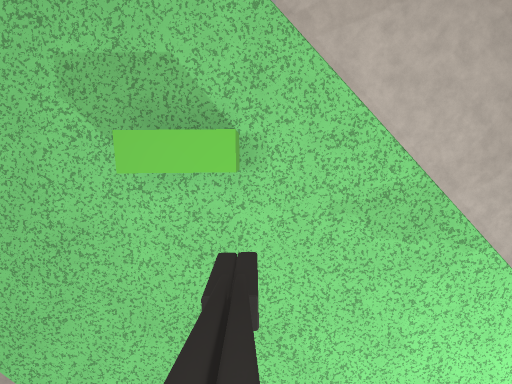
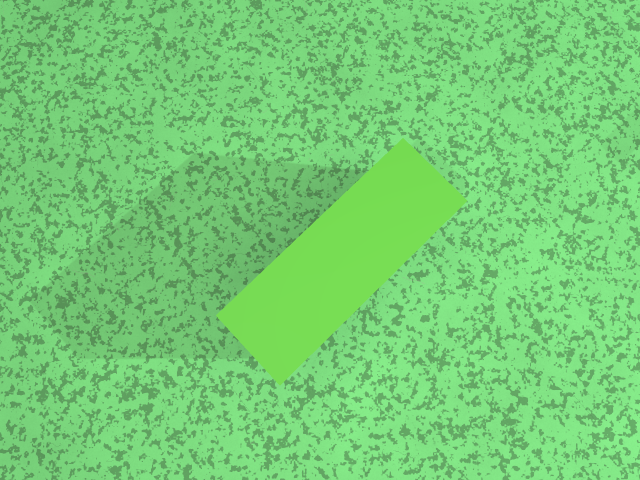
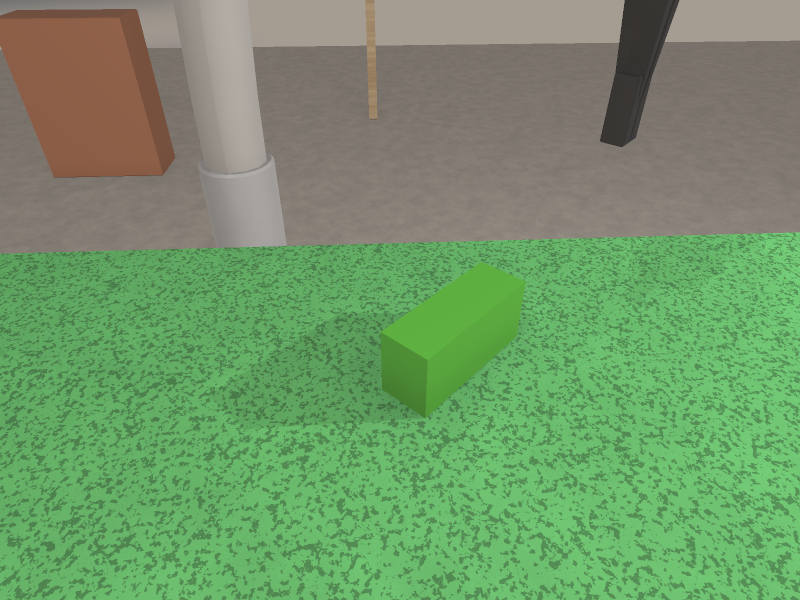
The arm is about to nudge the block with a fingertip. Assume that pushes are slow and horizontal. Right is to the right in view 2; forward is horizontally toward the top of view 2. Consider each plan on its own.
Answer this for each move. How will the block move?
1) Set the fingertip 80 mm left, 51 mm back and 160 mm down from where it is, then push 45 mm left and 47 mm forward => It slides, and turns clockwise by about 45° (seen from above).
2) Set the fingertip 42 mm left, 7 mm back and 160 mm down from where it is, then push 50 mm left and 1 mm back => It slides along with almost no turn.
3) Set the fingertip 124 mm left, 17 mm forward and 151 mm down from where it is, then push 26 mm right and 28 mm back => It slides, and turns counterclockwise by about 20° (seen from above).
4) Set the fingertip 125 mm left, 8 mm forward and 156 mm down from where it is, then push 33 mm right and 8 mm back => It slides along with almost no turn.
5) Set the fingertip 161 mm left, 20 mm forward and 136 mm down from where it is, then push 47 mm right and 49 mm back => It slides, and turns counterclockwise by about 20° (seen from above).
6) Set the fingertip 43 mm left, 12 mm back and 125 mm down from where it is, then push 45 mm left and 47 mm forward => It slides, and turns counterclockwise by about 50° (seen from above).
